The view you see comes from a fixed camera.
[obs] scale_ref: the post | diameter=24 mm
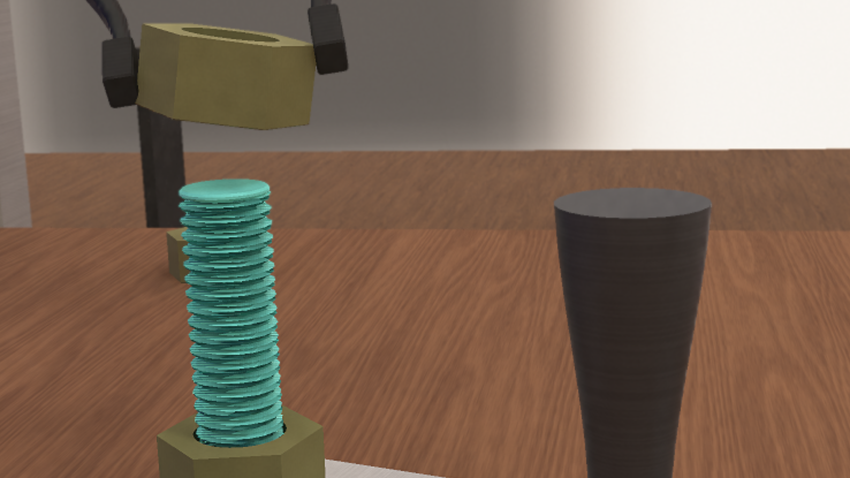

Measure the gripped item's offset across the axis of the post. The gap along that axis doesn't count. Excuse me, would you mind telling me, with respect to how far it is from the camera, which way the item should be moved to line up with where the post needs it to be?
Nearer the camera

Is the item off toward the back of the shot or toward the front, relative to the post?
Toward the back

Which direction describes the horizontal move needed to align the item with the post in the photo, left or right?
Left

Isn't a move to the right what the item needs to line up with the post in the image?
No

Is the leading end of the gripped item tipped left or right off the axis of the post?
left

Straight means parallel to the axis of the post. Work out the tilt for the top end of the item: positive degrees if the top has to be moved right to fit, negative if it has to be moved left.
-9.3°
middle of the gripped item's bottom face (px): (222, 114)
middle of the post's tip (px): (224, 186)
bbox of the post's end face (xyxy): [181, 179, 266, 194]
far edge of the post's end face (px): (223, 179)
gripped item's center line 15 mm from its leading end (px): (228, 56)
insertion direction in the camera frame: [0.03, 0.97, 0.25]

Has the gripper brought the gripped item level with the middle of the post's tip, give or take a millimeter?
no
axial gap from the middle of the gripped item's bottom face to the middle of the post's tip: 18 mm
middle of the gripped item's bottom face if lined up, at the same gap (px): (219, 117)
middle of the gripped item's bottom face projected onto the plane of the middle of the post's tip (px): (227, 183)
